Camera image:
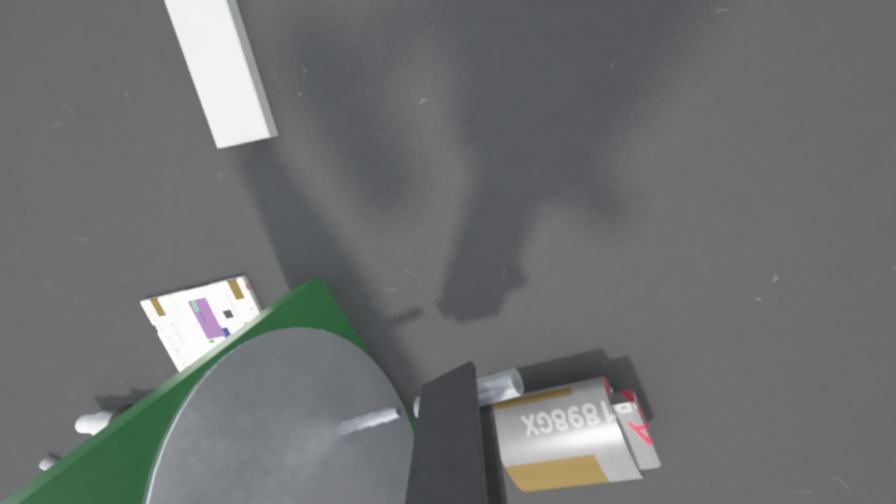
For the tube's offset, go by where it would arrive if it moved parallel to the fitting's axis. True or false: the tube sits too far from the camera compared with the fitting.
True
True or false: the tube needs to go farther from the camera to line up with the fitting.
False
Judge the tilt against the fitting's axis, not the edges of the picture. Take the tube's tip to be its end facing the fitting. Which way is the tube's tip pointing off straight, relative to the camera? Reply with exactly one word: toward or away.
away
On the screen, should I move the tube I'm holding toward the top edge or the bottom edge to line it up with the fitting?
top
